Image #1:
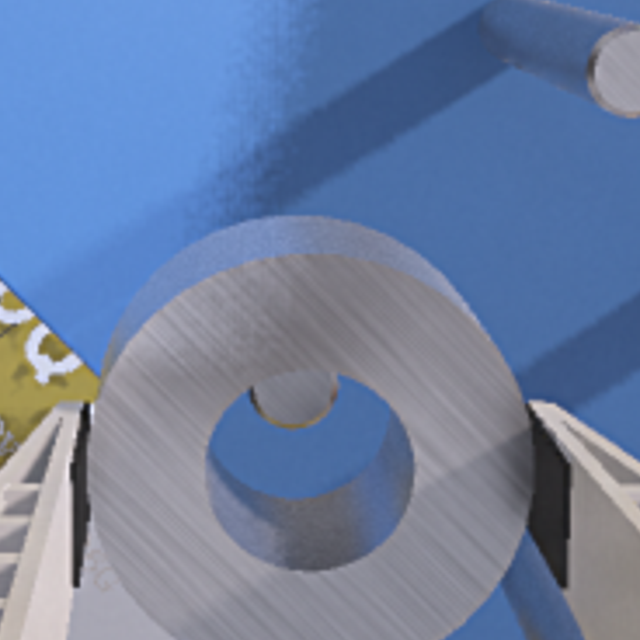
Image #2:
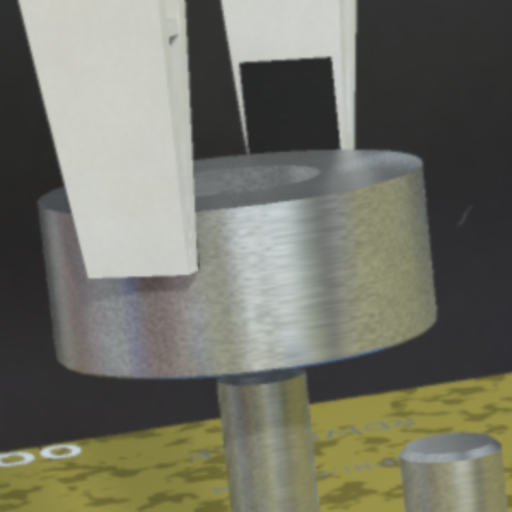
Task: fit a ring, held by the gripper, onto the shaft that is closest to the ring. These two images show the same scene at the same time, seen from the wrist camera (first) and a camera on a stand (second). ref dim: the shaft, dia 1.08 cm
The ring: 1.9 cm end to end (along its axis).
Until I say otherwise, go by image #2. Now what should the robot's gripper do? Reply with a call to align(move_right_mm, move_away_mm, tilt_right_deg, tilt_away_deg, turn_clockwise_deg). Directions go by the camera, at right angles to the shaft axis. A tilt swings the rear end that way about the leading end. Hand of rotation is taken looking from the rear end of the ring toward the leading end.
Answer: align(1.2, -0.5, 0, 0, 0)
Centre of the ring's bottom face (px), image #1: [295, 409]
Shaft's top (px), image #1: [293, 387]
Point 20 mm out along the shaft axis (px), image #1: [307, 449]
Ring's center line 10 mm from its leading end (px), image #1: [302, 440]
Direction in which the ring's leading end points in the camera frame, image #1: [0.03, -0.14, 0.99]
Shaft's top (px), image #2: [260, 369]
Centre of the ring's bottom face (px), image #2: [247, 336]
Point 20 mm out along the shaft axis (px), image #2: [242, 205]
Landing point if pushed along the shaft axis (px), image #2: [250, 369]
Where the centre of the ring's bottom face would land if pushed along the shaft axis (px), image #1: [293, 397]

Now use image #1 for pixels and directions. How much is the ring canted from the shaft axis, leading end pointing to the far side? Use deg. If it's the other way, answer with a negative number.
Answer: 0
